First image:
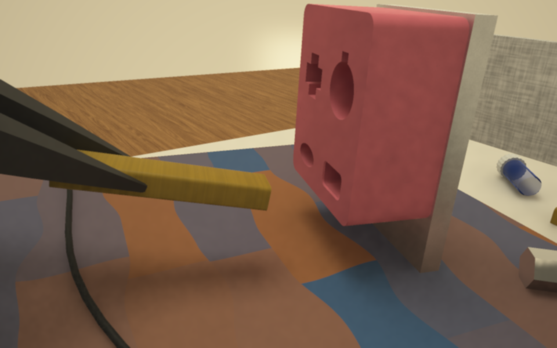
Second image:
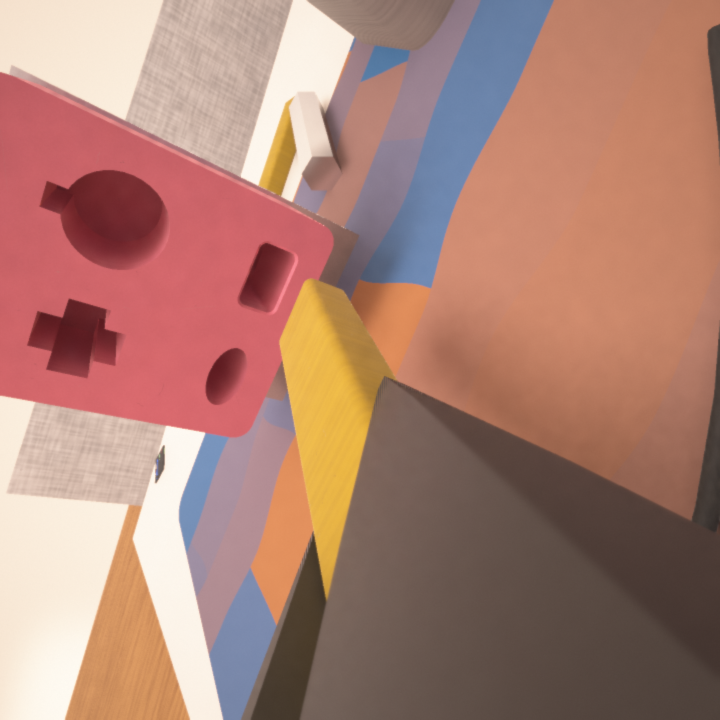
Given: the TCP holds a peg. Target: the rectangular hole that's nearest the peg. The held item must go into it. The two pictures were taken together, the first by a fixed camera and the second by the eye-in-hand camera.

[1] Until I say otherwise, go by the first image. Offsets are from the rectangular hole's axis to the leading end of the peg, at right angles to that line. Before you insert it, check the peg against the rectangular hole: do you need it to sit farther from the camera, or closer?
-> Closer
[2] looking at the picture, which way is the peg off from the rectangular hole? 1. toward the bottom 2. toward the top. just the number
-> 1
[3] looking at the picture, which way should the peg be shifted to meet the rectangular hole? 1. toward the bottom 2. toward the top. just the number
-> 2
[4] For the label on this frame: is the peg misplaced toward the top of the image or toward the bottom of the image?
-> Bottom
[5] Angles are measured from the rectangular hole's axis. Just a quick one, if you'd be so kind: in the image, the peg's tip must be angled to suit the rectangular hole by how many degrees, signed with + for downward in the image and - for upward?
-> -11°
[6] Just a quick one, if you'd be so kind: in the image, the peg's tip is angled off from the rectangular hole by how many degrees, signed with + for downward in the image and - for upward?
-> +11°
